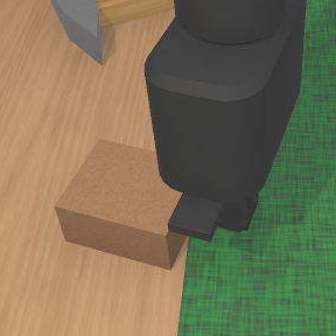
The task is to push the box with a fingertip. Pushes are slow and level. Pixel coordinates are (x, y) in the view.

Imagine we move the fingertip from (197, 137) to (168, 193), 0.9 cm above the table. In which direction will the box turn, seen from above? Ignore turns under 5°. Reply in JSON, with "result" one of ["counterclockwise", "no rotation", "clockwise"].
{"result": "clockwise"}

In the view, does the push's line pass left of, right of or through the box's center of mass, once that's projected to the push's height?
Right of it

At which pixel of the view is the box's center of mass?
(133, 201)

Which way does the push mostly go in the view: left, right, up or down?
down
